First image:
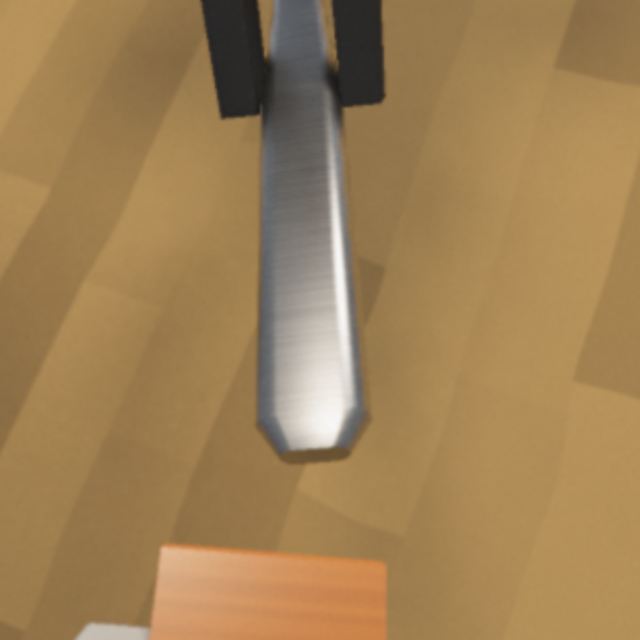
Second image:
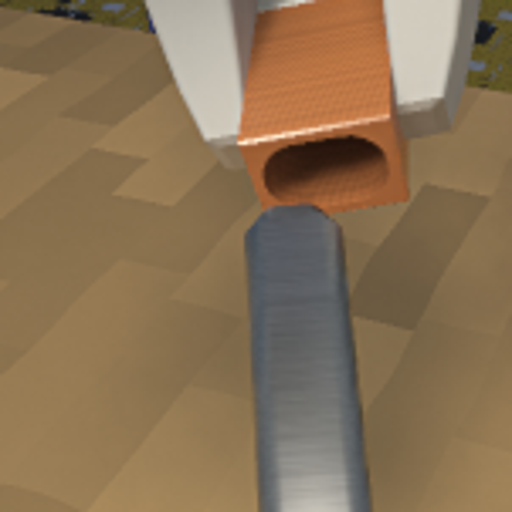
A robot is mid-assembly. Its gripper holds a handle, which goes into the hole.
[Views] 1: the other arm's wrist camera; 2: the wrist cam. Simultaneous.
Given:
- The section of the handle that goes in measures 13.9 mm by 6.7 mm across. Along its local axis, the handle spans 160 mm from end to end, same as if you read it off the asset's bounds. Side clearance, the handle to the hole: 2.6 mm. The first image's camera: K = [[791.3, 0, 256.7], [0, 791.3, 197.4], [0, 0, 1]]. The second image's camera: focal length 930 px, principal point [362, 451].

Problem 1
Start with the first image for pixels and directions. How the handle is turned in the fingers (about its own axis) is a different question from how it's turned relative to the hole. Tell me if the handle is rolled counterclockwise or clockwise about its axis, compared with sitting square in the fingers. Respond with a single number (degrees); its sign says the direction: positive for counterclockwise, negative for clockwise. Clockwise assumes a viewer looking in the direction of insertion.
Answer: -0.4

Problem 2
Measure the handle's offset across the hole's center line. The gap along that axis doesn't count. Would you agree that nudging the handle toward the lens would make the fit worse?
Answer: Yes

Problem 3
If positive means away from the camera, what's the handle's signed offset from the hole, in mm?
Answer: -2 mm

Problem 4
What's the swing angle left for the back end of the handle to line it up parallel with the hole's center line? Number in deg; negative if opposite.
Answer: -4.1

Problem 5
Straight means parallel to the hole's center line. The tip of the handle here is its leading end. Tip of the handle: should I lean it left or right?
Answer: Left.

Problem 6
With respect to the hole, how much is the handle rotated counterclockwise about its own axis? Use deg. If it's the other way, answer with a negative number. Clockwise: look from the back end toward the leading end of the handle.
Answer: -12.3

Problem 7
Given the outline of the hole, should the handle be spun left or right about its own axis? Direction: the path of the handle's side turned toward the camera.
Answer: Right

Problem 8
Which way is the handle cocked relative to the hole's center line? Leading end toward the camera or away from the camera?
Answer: Toward

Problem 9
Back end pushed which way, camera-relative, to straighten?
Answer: Toward the camera.

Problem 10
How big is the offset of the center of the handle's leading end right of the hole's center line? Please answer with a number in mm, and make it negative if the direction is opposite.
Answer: 4

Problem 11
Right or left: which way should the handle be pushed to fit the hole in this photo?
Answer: It should be pushed to the left.
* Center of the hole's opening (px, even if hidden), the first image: [273, 561]
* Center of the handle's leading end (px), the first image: [314, 455]
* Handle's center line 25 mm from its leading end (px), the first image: [308, 278]
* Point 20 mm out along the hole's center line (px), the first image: [285, 383]
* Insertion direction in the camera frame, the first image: [-0.08, 0.86, -0.51]
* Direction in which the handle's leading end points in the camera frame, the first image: [-0.01, 0.74, -0.67]
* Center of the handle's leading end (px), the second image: [291, 214]
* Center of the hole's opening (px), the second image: [325, 173]
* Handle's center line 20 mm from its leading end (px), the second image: [301, 332]
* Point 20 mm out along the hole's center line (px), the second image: [320, 265]
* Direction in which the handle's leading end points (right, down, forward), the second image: [-0.10, -0.90, 0.43]
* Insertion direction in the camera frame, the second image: [0.01, -0.81, 0.59]
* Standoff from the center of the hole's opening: 11 mm
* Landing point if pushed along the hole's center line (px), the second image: [296, 165]
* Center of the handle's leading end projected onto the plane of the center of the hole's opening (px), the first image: [310, 561]

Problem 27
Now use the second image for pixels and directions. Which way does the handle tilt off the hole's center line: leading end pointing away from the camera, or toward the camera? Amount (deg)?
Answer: 9.4° toward

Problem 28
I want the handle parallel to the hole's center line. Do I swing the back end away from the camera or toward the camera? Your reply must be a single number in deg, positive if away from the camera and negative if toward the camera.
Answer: -9.4
